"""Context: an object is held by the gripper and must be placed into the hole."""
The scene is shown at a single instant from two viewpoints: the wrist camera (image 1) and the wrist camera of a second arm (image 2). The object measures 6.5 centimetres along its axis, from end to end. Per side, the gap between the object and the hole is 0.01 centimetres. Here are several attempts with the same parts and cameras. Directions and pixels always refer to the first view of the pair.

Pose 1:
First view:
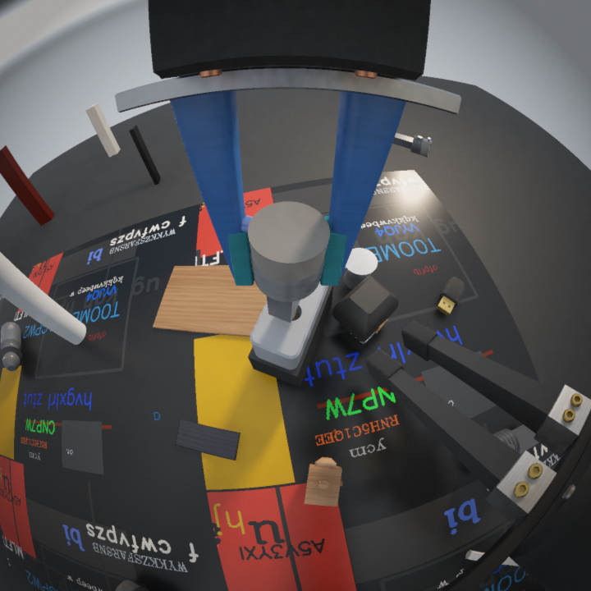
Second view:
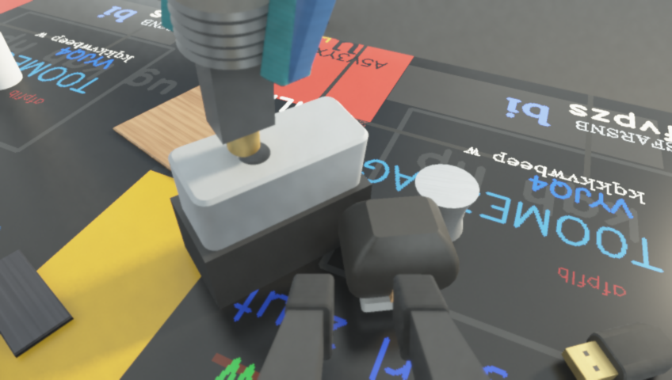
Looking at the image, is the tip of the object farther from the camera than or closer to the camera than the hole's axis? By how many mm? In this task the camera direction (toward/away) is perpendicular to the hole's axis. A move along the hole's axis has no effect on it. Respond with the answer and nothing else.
1.2 mm closer

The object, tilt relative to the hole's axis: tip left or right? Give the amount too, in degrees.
1 degree left

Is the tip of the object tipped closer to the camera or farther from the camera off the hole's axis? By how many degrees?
2 degrees farther
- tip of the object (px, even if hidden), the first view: x=286, y=311

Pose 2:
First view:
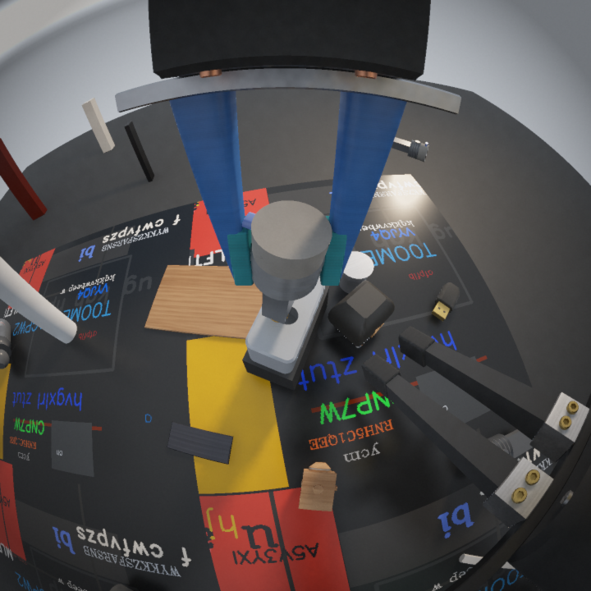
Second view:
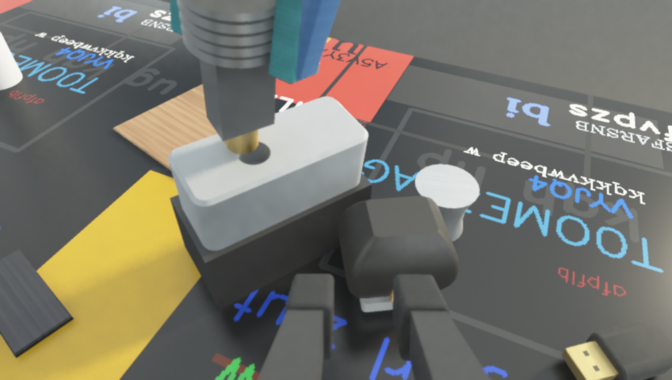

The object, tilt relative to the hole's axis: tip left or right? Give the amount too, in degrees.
3 degrees left

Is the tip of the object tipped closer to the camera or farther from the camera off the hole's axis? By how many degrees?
0 degrees
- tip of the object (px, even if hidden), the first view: x=278, y=313

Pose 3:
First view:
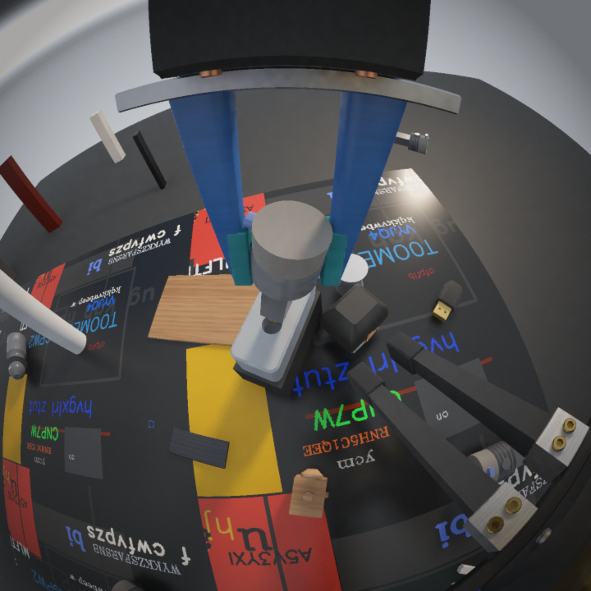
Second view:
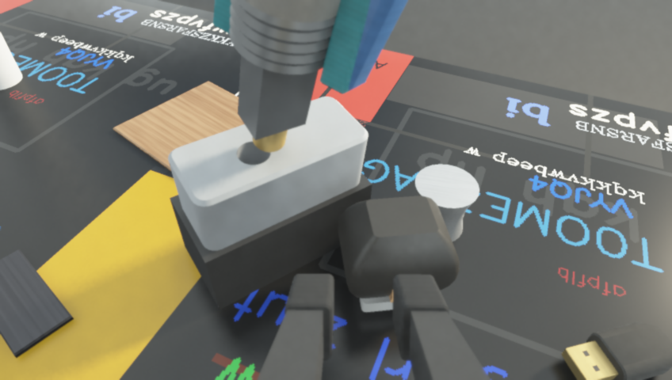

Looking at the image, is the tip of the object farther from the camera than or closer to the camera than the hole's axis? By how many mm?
3.9 mm farther

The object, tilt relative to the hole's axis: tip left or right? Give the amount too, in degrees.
9 degrees left
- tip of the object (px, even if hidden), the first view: x=276, y=313

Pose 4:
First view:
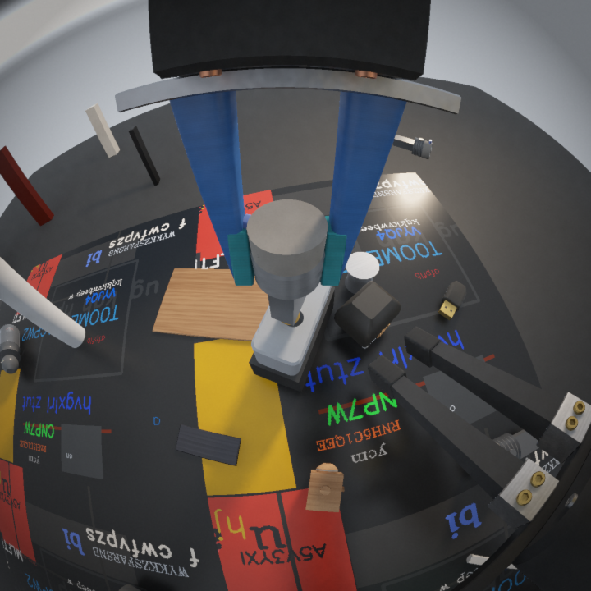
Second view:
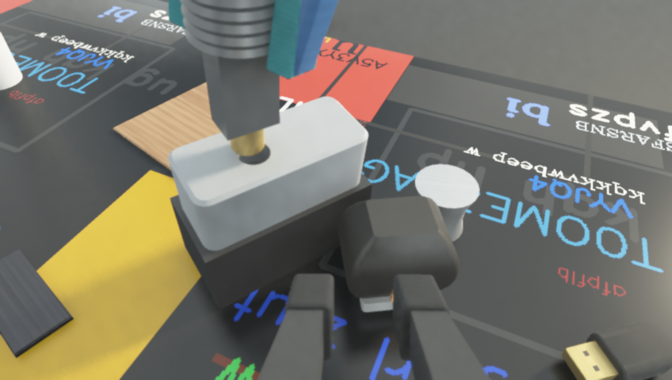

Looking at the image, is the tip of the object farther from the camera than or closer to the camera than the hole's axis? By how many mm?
0.3 mm closer

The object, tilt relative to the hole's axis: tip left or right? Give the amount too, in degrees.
1 degree right

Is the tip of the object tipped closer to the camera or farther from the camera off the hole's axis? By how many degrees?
2 degrees closer
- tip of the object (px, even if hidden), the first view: x=289, y=316

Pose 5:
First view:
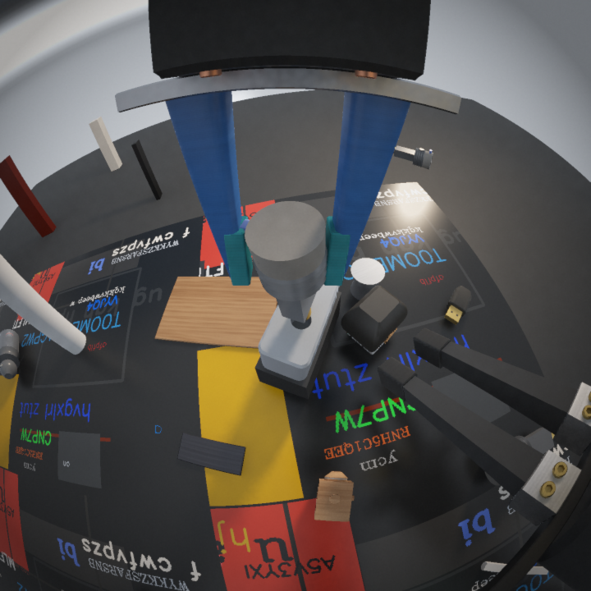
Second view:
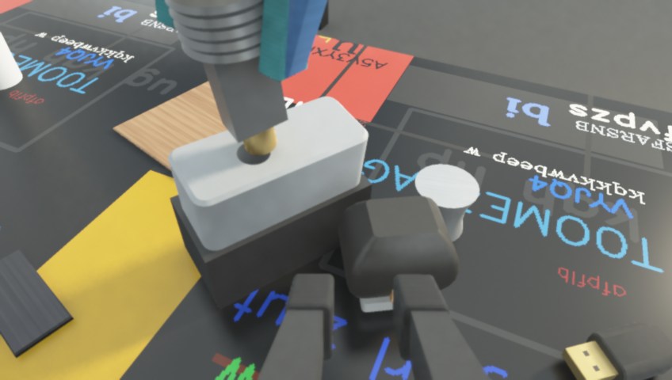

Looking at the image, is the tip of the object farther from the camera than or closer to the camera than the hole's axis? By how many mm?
3.7 mm farther

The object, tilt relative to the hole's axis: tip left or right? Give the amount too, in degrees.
7 degrees right

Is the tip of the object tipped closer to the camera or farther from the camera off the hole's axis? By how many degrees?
5 degrees farther
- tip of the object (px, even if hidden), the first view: x=301, y=312

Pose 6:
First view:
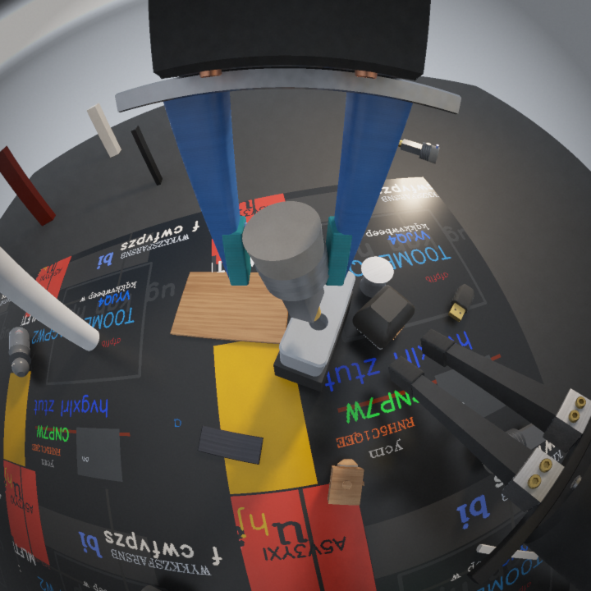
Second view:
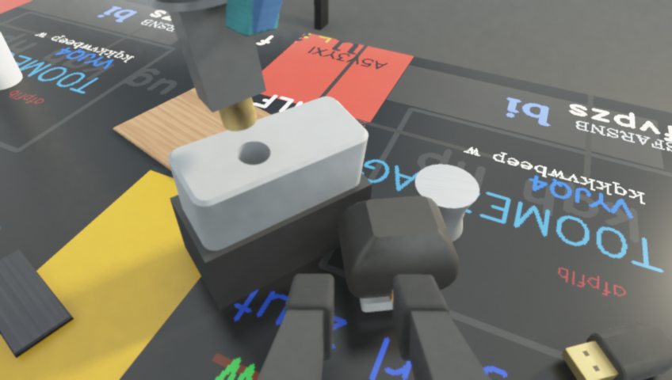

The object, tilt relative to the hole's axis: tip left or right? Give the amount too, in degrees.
13 degrees right
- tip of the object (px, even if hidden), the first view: x=310, y=313
